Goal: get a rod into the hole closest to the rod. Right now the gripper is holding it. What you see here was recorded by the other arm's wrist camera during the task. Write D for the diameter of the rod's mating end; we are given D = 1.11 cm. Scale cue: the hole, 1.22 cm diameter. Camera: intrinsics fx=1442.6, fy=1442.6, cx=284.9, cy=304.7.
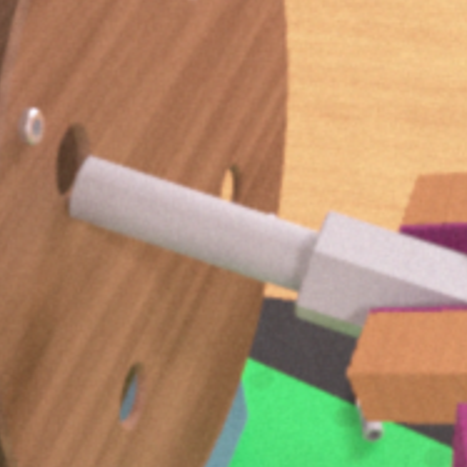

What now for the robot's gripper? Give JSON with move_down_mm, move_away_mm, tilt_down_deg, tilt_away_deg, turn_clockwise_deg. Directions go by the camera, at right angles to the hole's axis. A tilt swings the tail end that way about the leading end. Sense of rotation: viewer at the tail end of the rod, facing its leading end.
{"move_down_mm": -3.9, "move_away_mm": -1.0, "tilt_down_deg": -11, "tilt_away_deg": -11, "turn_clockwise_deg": 0}

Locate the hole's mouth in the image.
(73, 162)

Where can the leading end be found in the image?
(82, 186)

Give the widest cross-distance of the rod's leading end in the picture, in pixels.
63

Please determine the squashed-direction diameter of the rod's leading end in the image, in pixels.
15

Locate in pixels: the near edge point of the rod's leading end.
(73, 187)

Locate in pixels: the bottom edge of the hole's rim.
(69, 197)

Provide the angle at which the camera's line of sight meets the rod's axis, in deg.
77

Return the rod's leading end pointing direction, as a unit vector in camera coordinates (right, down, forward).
[-0.94, -0.32, 0.08]

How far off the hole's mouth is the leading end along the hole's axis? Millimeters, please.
1.6 mm

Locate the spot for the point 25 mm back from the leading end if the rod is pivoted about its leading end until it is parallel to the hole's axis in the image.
(216, 203)
